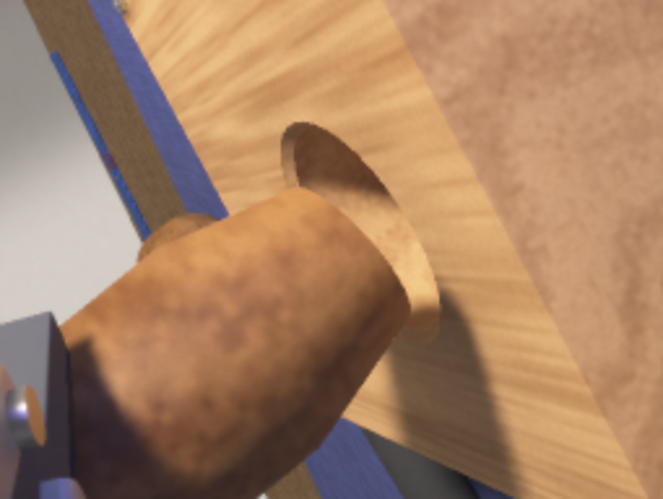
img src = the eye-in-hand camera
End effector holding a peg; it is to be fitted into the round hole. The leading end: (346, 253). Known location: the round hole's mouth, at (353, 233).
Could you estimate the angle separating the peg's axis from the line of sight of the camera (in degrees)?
74
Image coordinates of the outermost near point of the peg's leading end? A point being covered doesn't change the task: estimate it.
(371, 241)
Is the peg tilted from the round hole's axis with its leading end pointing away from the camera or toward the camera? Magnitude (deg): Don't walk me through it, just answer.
3 deg toward
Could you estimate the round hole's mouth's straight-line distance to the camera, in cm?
13.7 cm
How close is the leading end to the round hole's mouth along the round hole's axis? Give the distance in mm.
8.5 mm
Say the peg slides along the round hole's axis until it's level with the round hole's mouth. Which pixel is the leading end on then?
(403, 221)
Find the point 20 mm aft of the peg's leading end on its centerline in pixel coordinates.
(223, 354)
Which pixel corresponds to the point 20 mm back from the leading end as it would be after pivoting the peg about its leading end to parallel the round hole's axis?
(209, 331)
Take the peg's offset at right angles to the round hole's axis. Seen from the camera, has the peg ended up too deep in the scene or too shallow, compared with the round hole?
Too shallow
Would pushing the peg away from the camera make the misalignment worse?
No
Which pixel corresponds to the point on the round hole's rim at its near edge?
(394, 209)
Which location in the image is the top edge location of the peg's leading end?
(290, 189)
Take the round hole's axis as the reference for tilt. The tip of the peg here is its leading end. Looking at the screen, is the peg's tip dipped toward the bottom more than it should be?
No
